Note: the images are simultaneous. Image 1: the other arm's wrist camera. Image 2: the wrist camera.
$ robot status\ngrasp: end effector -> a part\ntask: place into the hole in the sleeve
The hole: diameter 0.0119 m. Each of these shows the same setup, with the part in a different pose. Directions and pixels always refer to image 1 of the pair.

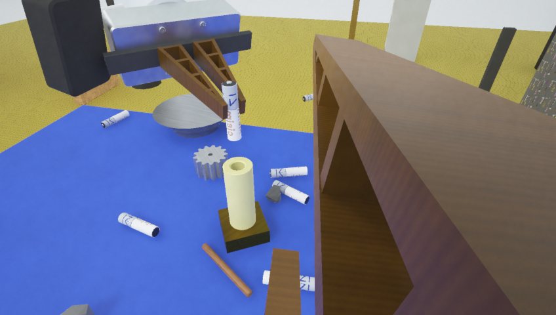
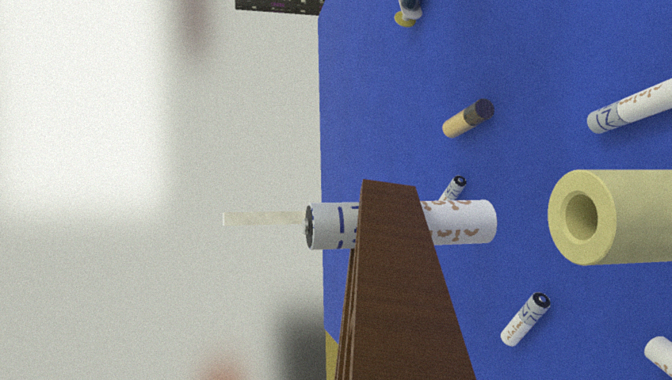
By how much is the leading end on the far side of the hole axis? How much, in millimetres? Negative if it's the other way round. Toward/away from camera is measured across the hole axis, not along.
+0.6
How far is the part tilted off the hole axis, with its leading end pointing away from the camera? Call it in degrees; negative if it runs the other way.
0
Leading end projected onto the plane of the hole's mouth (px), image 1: (237, 164)

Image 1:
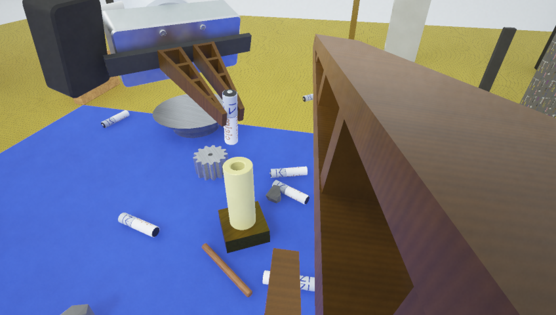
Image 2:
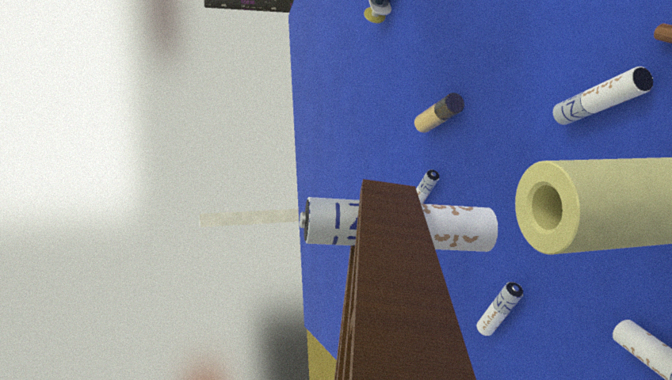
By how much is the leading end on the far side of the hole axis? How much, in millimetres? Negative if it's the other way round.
+6.2
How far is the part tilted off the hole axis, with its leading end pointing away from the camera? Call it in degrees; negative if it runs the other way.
+8
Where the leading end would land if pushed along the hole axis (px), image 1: (233, 161)

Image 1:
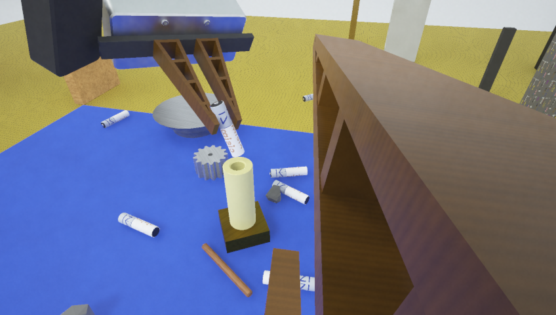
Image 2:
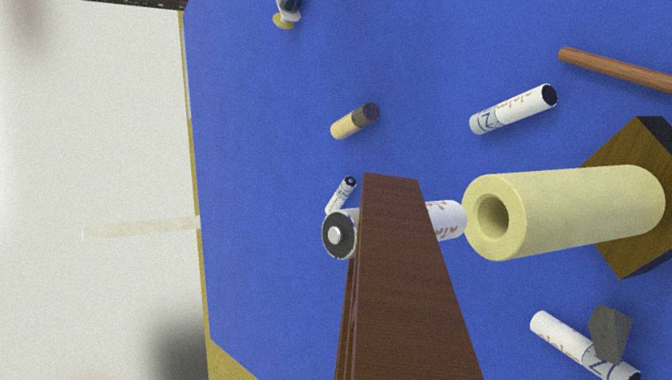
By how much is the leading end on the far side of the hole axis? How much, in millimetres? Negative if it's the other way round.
-1.6
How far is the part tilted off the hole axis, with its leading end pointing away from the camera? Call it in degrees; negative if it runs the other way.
-7
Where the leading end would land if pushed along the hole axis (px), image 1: (239, 166)

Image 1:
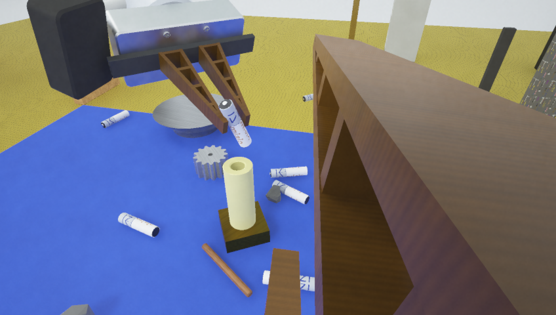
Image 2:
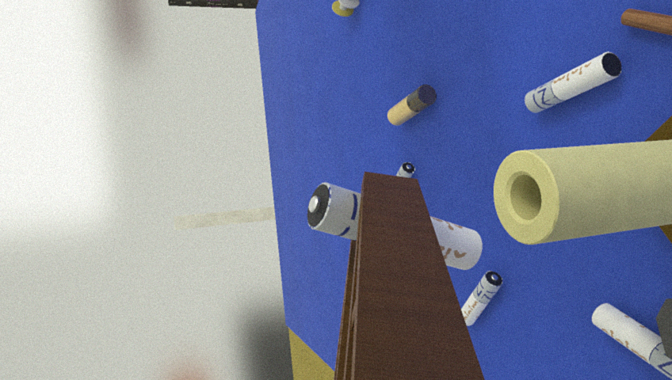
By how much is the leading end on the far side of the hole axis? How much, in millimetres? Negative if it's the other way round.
+9.5
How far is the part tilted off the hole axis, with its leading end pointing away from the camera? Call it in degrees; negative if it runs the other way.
+15
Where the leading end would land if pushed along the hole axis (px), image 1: (246, 157)

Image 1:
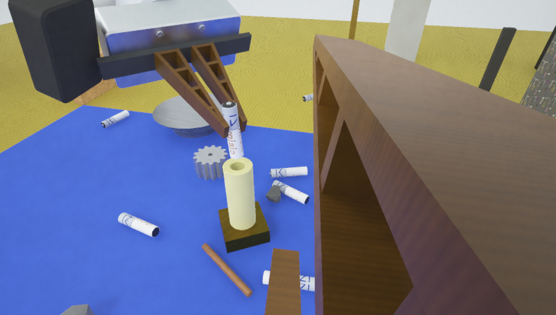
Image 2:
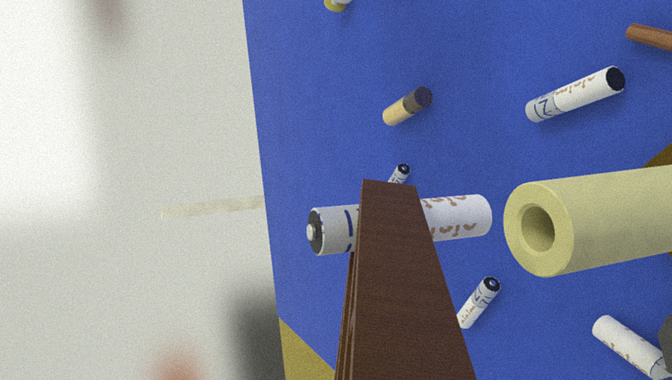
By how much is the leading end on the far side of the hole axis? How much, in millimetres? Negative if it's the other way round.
-6.1
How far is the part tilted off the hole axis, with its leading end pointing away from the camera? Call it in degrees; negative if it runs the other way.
+1
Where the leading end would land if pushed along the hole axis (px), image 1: (238, 169)

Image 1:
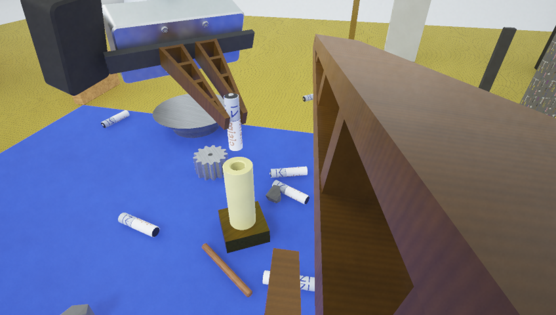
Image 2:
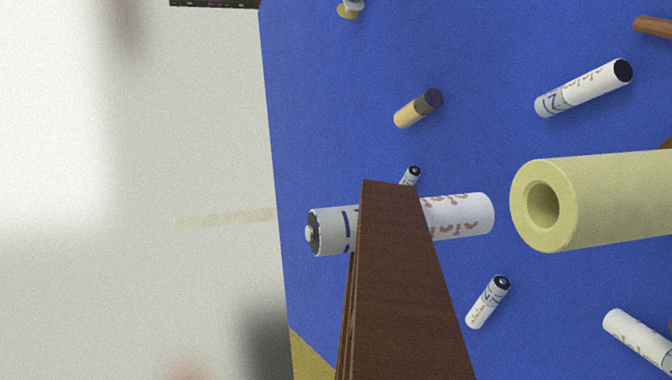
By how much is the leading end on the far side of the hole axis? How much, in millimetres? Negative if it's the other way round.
0.0
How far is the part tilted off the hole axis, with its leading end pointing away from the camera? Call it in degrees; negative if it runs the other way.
0
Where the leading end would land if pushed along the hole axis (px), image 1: (237, 165)
